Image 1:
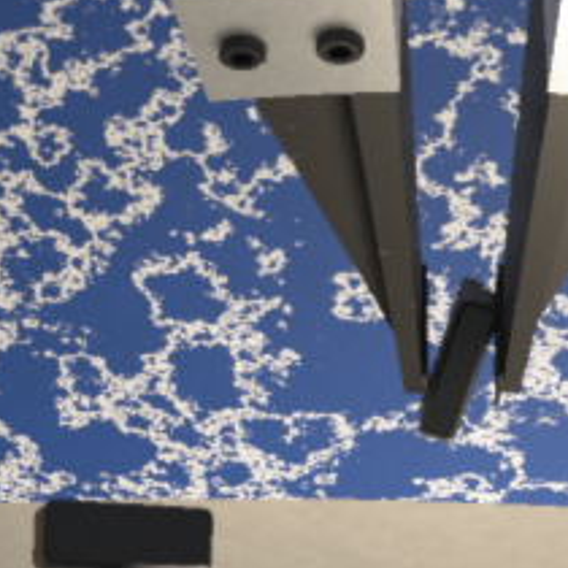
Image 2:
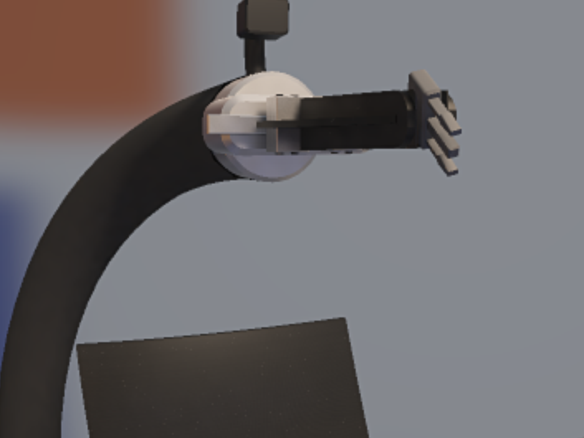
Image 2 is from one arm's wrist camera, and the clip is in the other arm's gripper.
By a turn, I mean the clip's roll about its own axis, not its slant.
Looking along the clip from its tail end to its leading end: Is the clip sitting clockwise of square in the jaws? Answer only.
yes
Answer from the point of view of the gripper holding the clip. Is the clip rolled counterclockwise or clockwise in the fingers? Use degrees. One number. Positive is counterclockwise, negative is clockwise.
-18
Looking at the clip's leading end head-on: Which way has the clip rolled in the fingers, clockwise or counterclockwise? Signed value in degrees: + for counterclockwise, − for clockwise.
18
